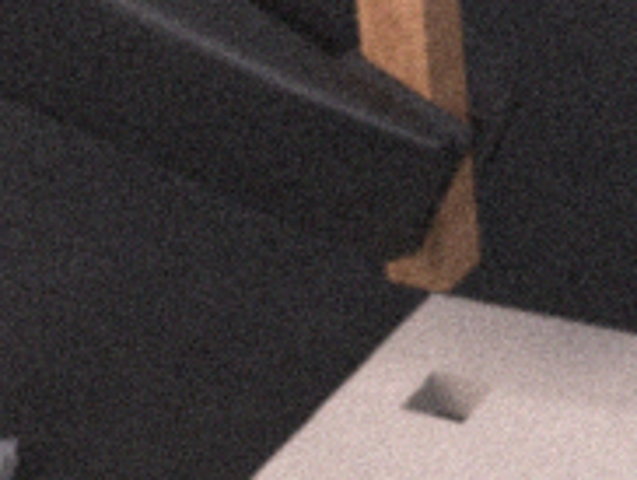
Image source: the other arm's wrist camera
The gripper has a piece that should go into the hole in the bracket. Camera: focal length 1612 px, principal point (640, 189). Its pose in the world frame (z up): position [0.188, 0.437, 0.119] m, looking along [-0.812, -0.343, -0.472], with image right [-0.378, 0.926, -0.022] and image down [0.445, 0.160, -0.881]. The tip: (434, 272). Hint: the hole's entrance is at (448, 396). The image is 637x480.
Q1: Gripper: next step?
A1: It's lined up and straight, so slide it straight in.
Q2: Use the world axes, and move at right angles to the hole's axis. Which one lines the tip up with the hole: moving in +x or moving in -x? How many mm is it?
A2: 0.0 mm
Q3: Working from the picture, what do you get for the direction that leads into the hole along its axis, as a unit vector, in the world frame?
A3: [0.00, 0.00, -1.00]
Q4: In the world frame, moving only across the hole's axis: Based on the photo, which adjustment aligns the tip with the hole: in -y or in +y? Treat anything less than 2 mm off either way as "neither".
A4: neither
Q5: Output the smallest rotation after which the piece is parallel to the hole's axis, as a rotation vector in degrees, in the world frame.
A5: [0, 0, 0]
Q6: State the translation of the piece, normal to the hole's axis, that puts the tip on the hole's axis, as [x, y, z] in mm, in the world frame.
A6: [0.0, 0.3, 0.0]
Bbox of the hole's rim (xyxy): [399, 369, 496, 423]
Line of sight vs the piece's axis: 60°
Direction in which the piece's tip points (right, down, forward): [0.02, 0.88, 0.47]
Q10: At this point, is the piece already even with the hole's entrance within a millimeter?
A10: No
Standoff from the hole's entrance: 16.0 mm
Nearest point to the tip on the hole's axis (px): (436, 273)
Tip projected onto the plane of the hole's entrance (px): (446, 395)
